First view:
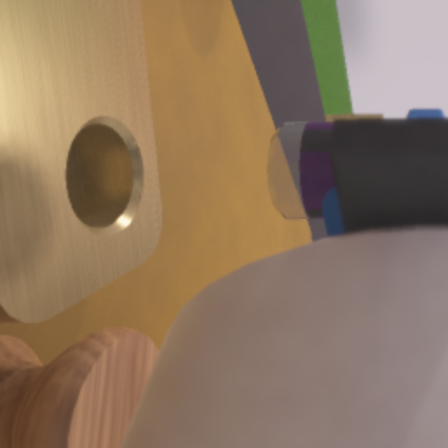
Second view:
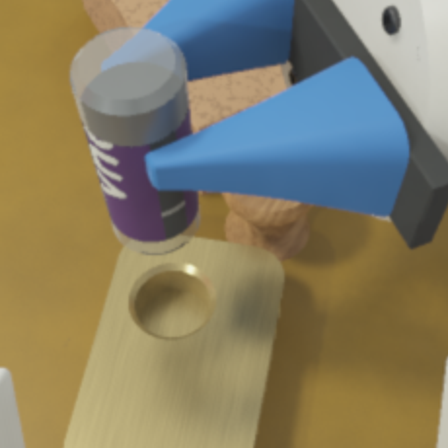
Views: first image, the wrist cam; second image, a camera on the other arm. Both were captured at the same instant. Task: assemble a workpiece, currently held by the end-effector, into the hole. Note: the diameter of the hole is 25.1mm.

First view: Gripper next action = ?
It's lined up and straight, so guide it straight in.
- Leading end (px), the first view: (279, 171)
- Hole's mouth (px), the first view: (109, 175)
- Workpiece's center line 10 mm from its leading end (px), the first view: (321, 170)
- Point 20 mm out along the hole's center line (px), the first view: (193, 174)
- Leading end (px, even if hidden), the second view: (157, 222)
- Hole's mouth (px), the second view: (172, 300)
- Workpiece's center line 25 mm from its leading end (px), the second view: (144, 155)
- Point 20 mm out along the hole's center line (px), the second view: (166, 265)
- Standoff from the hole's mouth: 0.0407 m
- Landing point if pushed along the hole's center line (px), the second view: (171, 301)
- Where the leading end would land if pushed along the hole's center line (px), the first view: (109, 174)
